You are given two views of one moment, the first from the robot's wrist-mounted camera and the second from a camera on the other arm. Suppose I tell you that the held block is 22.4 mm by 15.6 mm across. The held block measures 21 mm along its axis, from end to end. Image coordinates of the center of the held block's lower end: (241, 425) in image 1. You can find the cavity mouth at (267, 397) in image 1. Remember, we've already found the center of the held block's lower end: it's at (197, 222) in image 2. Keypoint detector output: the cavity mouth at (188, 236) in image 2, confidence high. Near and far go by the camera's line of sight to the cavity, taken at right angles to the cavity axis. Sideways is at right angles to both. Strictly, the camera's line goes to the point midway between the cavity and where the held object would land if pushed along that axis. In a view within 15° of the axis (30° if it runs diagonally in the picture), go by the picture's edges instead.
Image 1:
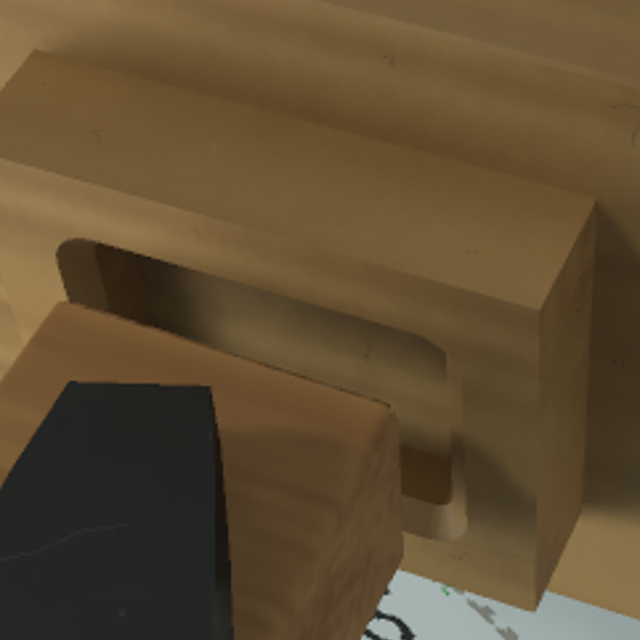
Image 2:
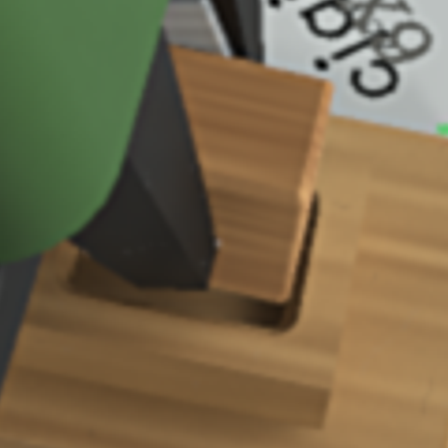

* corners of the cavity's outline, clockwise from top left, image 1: (76, 254), (434, 358), (443, 529), (126, 430)
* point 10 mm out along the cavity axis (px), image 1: (194, 516)
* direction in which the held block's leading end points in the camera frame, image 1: [0.37, -0.78, 0.50]
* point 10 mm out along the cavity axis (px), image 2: (194, 186)
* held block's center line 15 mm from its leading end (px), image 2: (208, 145)
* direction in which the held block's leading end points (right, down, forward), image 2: [-0.04, 0.60, 0.80]
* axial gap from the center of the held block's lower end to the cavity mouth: 2 mm
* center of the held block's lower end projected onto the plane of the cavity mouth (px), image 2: (196, 233)
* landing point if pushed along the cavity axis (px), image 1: (257, 399)
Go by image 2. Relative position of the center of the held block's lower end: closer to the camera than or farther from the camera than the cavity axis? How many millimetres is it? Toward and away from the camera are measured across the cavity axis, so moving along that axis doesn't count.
1 mm farther
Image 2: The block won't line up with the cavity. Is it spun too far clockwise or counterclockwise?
It's spun 2° too far clockwise.
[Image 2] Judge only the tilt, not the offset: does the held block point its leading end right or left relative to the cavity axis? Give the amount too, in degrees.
0°
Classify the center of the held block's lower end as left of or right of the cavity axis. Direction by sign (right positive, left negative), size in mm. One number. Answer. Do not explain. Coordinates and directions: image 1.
0
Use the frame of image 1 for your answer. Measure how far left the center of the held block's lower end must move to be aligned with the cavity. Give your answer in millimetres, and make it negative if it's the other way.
0
